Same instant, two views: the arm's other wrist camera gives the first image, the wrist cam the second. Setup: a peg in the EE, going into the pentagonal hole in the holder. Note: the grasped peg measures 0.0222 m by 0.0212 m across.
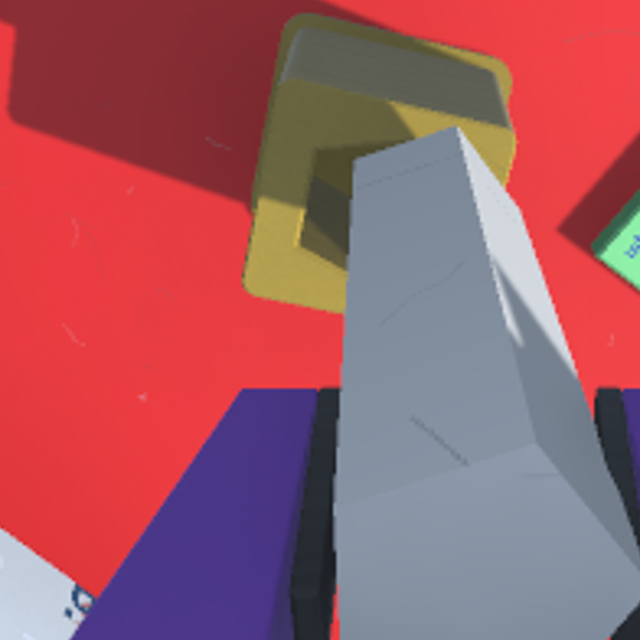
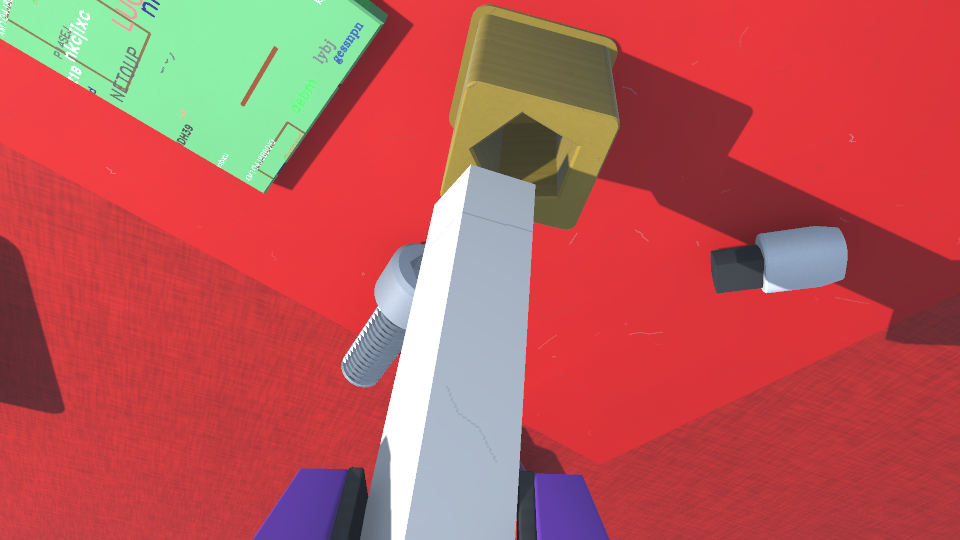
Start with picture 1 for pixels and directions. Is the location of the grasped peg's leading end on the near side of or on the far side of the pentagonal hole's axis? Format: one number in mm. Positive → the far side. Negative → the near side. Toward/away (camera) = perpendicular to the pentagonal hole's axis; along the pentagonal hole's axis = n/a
-4
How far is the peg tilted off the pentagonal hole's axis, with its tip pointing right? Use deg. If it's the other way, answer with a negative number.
-1
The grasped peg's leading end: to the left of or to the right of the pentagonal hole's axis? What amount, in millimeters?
Right, 7 mm
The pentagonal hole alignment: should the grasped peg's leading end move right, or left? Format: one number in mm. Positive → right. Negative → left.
-7
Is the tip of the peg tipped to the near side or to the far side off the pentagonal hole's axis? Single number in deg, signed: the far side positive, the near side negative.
+3
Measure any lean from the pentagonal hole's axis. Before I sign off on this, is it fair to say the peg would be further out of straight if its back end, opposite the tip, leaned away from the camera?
No
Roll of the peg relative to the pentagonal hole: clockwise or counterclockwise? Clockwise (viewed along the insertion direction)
Counterclockwise
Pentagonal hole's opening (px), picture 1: (376,214)
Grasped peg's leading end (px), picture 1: (429,210)
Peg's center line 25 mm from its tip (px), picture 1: (437,273)
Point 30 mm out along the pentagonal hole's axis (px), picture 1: (373,298)
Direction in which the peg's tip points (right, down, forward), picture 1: [-0.07, -0.39, 0.92]
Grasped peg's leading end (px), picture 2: (489,207)
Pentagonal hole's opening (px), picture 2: (525,162)
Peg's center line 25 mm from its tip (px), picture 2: (477,296)
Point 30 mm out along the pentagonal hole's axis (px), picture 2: (520,254)
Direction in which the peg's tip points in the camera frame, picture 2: [0.09, -0.71, 0.69]
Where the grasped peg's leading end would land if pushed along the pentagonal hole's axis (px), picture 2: (492,177)
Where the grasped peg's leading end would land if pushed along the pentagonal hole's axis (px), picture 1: (427,184)
